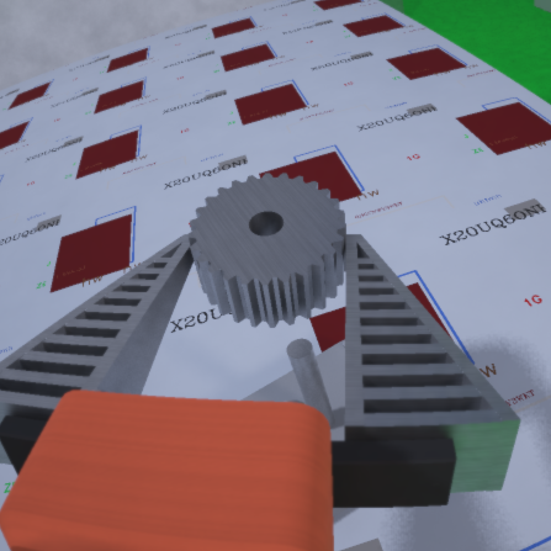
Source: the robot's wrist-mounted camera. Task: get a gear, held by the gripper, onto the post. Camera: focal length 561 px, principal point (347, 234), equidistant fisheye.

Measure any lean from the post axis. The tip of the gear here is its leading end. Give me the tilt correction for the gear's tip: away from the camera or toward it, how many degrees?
Toward the camera, 10°
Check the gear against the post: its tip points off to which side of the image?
Left
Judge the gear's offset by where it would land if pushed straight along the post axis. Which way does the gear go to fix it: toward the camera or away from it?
Toward the camera, 2.0 mm.
